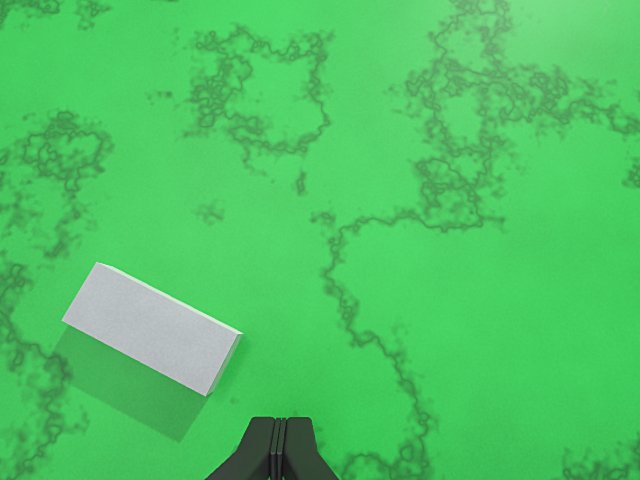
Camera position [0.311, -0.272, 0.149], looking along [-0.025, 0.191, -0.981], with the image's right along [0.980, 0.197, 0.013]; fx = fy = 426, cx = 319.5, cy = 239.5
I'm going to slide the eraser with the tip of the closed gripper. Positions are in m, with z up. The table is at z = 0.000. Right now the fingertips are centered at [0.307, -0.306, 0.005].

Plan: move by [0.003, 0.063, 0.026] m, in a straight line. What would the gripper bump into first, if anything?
Nothing
